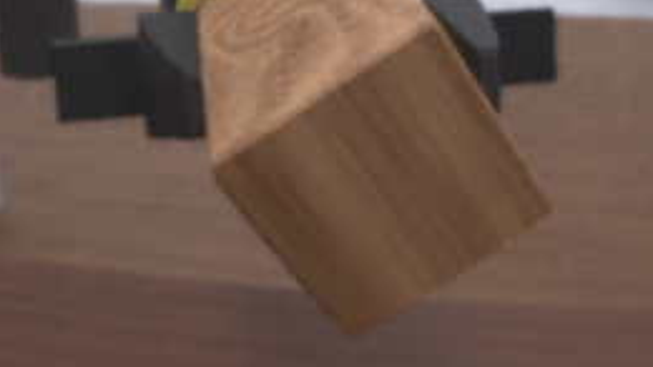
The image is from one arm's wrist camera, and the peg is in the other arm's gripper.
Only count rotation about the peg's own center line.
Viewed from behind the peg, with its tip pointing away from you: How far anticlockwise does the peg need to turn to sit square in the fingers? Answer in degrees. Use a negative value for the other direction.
31
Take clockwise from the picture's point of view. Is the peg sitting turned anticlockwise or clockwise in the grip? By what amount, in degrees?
31 degrees anticlockwise
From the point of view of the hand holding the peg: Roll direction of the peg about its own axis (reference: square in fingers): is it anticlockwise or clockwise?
Clockwise
